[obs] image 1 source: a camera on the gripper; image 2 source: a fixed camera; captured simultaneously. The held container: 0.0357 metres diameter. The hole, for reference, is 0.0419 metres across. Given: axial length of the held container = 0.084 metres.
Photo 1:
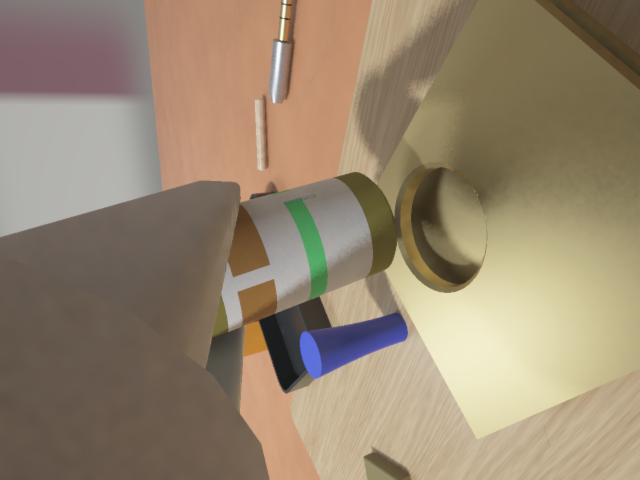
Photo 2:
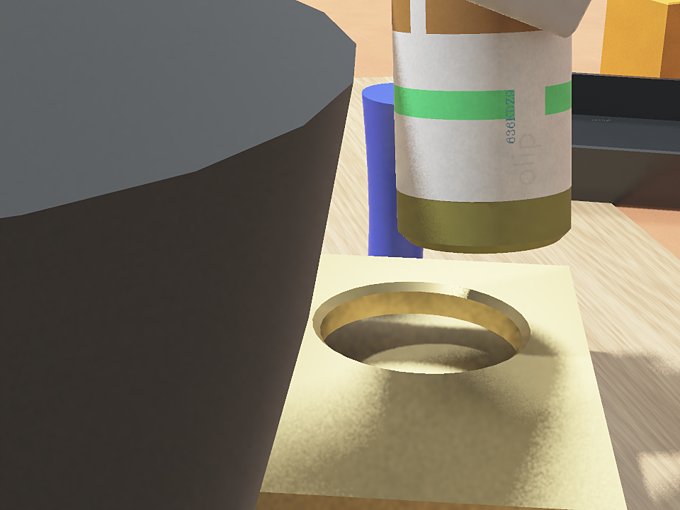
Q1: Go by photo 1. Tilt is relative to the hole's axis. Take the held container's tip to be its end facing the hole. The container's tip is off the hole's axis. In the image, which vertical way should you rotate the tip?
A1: Down
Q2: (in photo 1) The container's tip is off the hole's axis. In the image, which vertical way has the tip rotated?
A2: Up
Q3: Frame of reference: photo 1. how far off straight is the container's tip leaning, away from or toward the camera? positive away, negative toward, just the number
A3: -5.0°
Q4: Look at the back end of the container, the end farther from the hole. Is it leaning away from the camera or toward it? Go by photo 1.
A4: Away
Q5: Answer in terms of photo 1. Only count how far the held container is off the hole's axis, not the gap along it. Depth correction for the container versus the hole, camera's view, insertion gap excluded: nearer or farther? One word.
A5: nearer
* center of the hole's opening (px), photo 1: (434, 228)
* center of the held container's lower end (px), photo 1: (370, 220)
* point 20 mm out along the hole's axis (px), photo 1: (388, 237)
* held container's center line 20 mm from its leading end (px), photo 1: (319, 237)
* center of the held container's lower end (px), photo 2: (484, 236)
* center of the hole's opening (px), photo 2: (421, 324)
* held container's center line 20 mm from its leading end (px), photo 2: (482, 140)
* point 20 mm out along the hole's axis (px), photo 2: (426, 234)
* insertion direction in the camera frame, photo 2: [-0.03, 0.93, 0.37]
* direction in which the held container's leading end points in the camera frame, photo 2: [0.03, 0.97, 0.23]
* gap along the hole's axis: 17.5 mm
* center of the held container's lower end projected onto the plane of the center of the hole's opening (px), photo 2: (478, 313)
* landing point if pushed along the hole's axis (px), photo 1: (409, 214)
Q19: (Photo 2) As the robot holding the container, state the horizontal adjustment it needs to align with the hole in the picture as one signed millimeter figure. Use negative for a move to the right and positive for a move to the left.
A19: +11.8 mm
